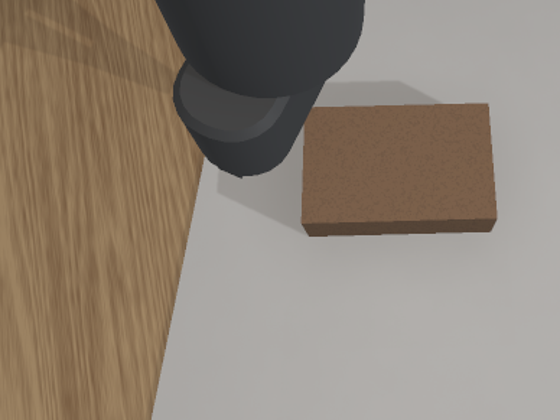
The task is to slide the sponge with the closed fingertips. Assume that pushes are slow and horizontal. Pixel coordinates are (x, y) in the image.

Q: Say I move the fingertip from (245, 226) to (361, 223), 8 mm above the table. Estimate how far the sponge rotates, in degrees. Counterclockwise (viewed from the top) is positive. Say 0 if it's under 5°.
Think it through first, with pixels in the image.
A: In the image, it goes mostly right.
The center of mass is at (398, 170).
The push's line passes below the center of mass.
Pushing right, below the center of mass, turns it counterclockwise.
Answer: 17
